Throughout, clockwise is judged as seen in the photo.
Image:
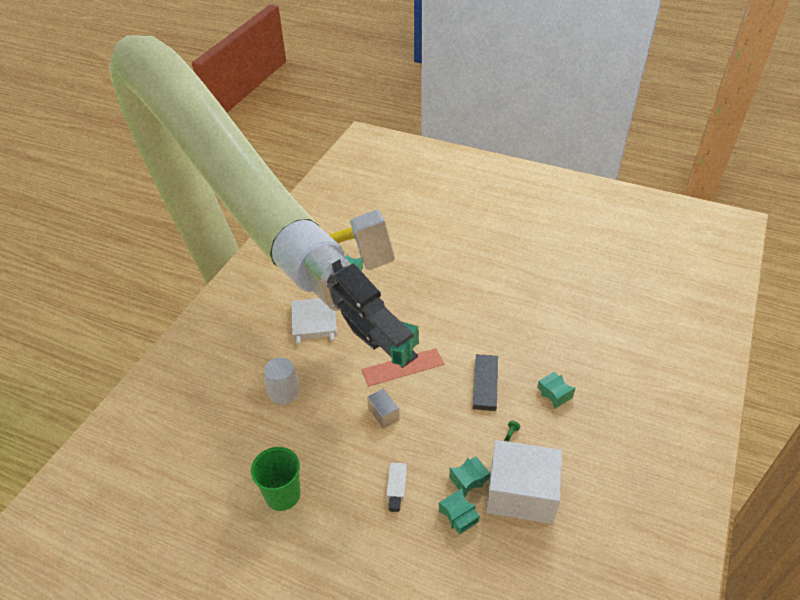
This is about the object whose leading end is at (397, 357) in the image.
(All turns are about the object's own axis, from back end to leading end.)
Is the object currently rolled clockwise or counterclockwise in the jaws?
clockwise
